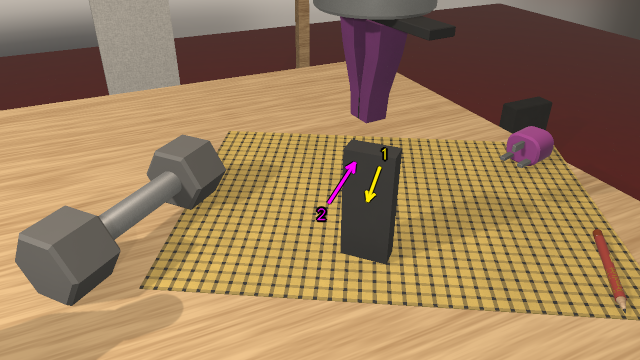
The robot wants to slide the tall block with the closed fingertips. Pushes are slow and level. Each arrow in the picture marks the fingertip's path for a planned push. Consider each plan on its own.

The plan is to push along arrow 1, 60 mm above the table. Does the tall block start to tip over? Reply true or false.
true

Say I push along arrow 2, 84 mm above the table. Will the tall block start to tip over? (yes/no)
yes
